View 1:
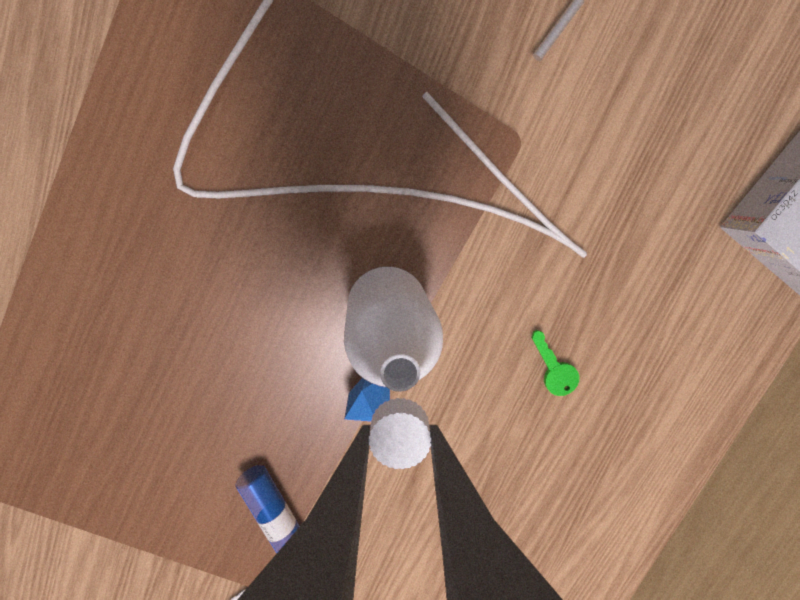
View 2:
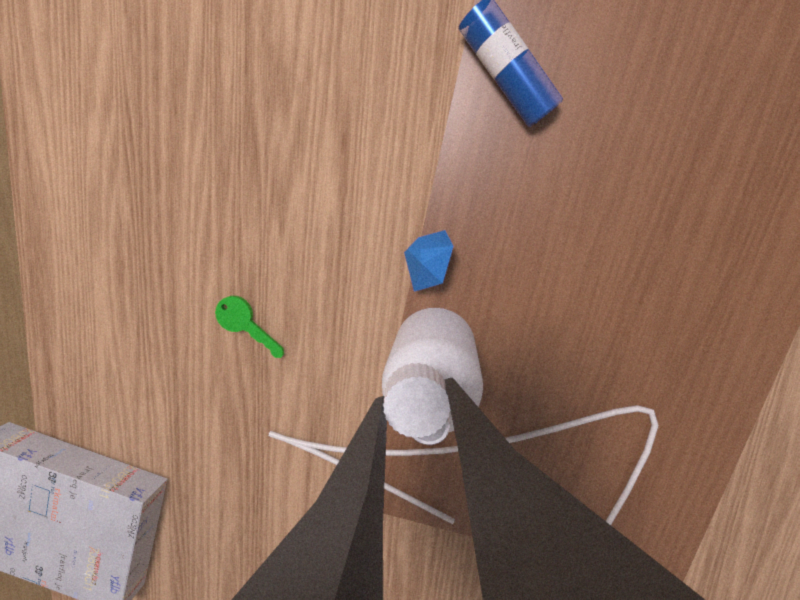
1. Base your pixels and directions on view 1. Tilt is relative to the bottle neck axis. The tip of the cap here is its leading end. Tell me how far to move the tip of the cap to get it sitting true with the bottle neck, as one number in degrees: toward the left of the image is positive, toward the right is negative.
4°
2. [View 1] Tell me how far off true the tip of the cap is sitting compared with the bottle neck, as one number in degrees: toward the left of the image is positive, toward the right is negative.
-4°
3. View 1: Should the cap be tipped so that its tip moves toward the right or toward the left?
Its tip should move toward the left.
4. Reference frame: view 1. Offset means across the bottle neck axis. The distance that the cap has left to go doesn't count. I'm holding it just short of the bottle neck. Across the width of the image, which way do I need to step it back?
To the right.
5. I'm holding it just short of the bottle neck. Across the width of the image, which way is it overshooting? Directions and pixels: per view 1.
To the left.
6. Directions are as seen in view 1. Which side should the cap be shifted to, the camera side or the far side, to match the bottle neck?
The camera side, 18 mm.
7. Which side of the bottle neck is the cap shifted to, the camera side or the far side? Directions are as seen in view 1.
The far side, 18 mm.
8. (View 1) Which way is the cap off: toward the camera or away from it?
Away from the camera, 18 mm.
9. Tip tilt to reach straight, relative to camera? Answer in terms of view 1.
3° toward the camera.
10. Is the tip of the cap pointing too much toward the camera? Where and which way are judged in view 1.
No
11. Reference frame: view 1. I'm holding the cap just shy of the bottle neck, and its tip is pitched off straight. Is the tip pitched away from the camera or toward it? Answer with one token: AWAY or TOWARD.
AWAY
